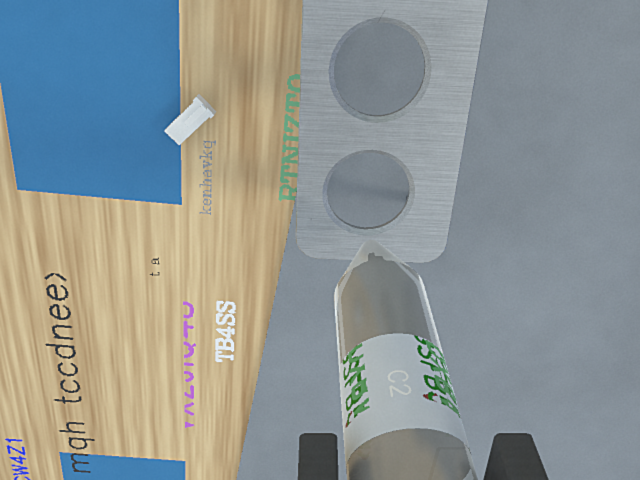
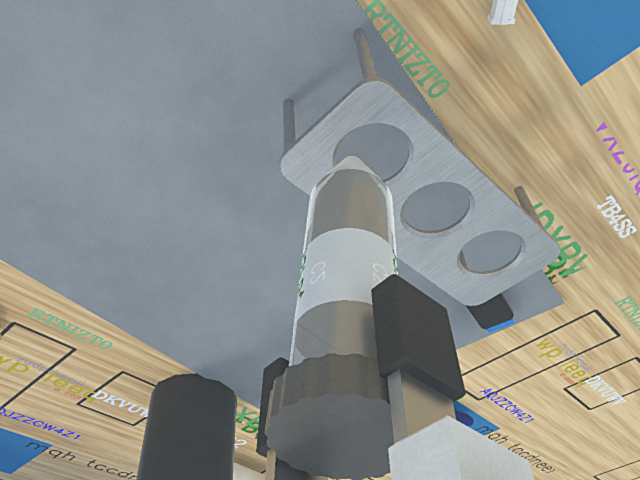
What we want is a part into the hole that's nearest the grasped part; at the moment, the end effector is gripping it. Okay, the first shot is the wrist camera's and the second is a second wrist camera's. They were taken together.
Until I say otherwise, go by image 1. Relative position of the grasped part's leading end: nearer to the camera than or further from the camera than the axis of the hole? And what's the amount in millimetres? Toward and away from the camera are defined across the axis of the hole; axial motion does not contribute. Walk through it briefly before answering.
Image 1: tip at [371, 248], hole at [368, 194]
Image 2: tip at [351, 163], hole at [373, 158]
Let g be the gap along the axis, d the offset away from image 1's camera, and s the offset to the right in image 1
s ≈ -2.4 mm
In image 1 it looks 17.5 mm out along the axis: 0.4 g + 0.92 d + 0.01 s = 17.5
In image 2 it looks 0.1 mm out along the axis: 0.6 g - 0.55 d + 0.58 s = 0.1
Solving: g = 14.3 mm, d = 12.8 mm
Final answer: Further, 12.8 mm
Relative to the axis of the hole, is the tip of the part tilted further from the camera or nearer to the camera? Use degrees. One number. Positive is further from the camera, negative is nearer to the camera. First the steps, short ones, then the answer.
Tip at [371, 248]
50 mm back along its center line: [390, 363]
If it were straight, that would be at [387, 343]
The difference has a component of 21.2 px further from the camera
At about 3.13 px/mm, that's 21.2 / 3.13 = 6.8 mm
Its back end leans asin(6.8 / 50) = 8° that way, so its tip points nearer to the camera
Final answer: -8
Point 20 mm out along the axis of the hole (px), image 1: [373, 219]
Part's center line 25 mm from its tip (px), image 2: [350, 205]
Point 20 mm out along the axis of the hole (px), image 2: [380, 191]
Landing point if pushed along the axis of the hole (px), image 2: [348, 140]
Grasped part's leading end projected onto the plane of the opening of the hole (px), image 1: [367, 228]
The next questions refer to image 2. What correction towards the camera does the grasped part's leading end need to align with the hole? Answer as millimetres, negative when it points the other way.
-10.4
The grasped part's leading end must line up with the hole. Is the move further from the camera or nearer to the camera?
Further
